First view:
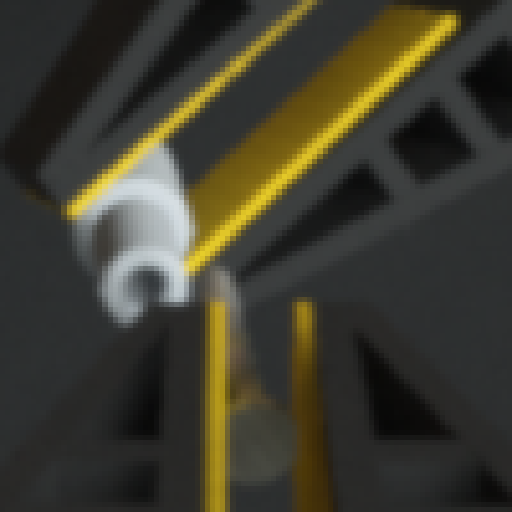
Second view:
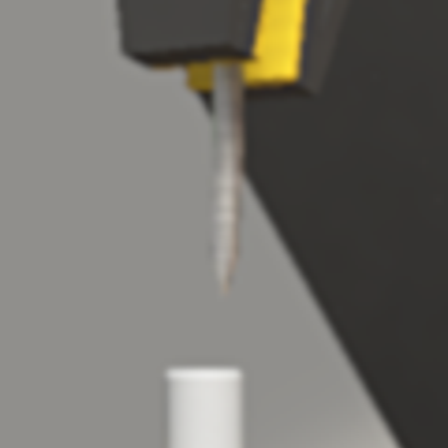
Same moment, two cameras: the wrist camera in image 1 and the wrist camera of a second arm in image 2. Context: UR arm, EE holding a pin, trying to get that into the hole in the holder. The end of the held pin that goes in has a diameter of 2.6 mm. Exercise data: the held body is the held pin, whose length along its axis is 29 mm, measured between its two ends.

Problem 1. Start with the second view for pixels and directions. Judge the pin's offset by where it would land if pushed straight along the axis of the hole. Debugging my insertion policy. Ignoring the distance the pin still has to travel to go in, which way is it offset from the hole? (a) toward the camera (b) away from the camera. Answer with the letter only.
a
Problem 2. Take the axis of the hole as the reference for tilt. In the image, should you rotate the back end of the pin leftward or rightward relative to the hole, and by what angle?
Leftward, 2°
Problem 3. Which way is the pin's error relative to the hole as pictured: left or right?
Right
